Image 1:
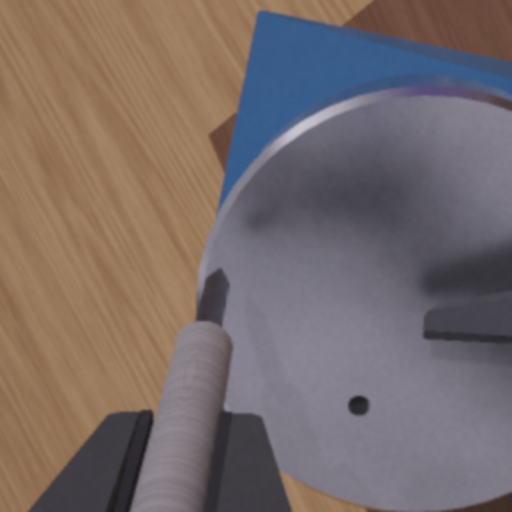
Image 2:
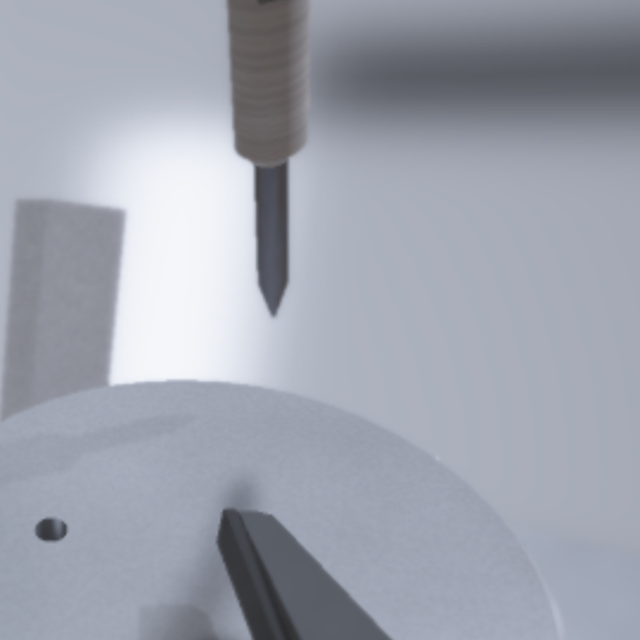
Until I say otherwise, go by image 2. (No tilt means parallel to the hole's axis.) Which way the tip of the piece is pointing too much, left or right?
It points too much to the right.
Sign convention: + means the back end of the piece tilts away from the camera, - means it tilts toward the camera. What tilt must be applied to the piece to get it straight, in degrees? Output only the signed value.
+5
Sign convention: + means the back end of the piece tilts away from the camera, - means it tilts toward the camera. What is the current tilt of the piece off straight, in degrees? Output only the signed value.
-5
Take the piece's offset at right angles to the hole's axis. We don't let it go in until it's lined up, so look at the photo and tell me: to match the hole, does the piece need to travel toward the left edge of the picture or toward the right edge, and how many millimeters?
Toward the left edge, 27.9 mm
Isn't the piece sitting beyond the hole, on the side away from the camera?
Yes
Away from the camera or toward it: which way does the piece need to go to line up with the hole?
toward
